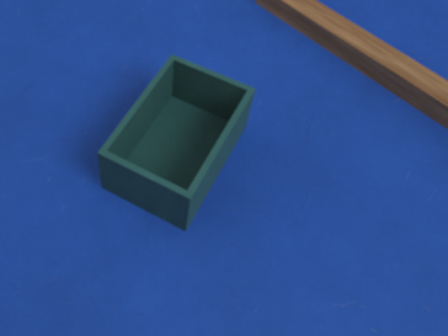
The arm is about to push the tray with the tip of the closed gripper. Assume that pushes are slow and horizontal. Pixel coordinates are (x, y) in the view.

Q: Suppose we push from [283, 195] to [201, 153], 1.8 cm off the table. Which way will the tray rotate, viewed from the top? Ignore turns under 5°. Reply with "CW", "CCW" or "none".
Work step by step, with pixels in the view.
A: In the view, it goes mostly left.
The center of mass is at [178, 142].
The push's line passes through the center of mass.
Pushing left, through the center of mass, slides it with almost no turn.
Answer: none
